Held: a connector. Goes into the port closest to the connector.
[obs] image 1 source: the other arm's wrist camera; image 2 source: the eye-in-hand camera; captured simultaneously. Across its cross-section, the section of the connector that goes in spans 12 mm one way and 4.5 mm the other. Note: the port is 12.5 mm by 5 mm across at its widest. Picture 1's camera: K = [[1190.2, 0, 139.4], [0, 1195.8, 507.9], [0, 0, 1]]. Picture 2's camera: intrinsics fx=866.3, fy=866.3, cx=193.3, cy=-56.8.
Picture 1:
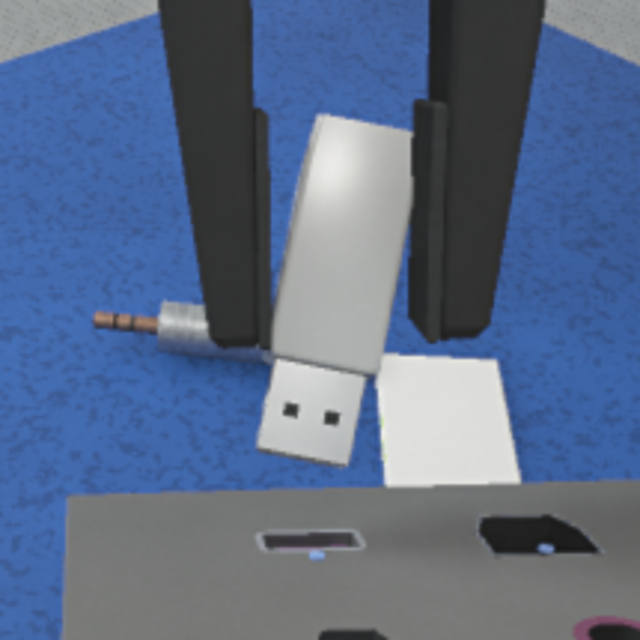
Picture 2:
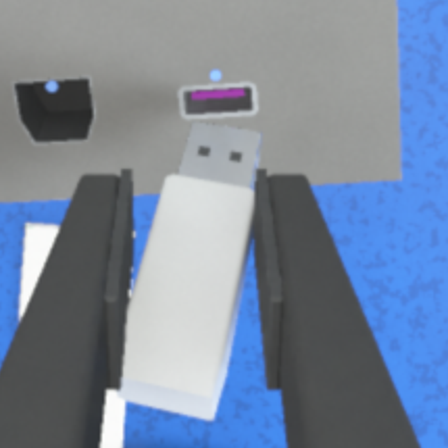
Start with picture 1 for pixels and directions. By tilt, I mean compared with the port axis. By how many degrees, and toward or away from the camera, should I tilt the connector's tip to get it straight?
25.6 degrees, away from the camera.
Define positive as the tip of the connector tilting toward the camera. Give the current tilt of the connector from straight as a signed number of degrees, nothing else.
25.6
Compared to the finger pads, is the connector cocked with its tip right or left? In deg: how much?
left, 13.1°
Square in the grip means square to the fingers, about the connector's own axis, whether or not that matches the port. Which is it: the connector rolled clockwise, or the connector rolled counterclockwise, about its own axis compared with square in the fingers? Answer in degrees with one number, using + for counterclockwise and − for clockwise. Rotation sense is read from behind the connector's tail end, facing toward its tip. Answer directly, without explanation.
+2.8
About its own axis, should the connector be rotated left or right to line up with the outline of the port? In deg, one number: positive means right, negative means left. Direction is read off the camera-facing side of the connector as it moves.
+6.1
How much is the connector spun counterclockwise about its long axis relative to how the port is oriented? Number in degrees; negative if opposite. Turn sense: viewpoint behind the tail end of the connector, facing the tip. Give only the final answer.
-6.1
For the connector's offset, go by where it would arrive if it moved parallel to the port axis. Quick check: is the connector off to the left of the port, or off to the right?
It's off to the left.
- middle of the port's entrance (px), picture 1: (310, 540)
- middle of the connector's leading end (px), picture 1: (300, 459)
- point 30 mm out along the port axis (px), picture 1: (320, 318)
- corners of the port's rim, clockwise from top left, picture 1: (261, 534), (352, 532), (360, 547), (266, 550)
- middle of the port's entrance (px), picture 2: (218, 100)
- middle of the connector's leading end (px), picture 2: (227, 133)
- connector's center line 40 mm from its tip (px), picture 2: (168, 374)
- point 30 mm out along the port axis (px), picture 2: (214, 197)
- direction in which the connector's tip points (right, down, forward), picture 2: [0.23, -0.66, 0.71]
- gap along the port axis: 11.6 mm
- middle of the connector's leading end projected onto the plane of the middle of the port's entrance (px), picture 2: (227, 100)
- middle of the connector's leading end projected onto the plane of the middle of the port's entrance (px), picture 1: (297, 541)
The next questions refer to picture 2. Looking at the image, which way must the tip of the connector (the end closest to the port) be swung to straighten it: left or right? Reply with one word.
left
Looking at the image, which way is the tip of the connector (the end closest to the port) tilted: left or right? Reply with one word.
right
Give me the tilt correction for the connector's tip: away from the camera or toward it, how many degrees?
Away from the camera, 24.9°
